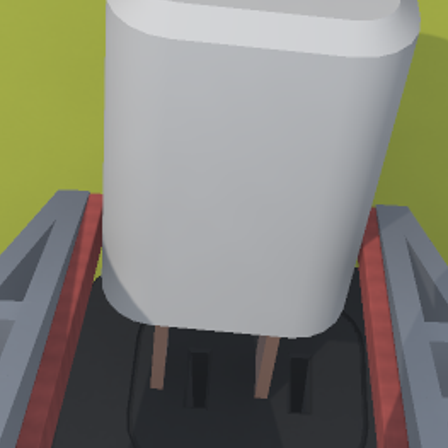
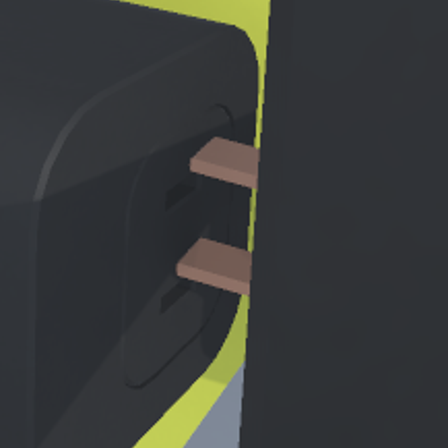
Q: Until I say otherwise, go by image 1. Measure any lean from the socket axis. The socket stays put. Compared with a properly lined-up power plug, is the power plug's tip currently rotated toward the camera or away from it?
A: The tip is rotated 6° toward the camera.

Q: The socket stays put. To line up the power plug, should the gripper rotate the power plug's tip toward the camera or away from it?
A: Rotate the tip 6° away from the camera.

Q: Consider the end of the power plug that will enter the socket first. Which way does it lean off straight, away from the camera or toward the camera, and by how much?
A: Toward the camera, 6°

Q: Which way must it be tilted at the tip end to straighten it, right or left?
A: right

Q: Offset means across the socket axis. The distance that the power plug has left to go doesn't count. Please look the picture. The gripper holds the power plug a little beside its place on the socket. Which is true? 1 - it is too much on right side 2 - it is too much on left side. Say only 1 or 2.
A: 2
